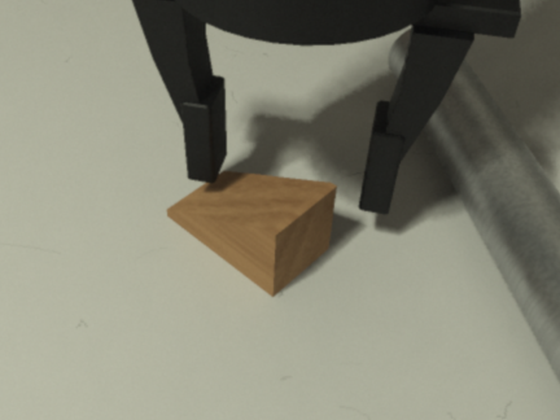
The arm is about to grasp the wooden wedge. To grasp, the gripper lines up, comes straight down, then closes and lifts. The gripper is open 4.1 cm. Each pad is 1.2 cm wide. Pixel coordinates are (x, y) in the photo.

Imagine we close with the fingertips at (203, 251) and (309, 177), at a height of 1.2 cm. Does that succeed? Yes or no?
Yes
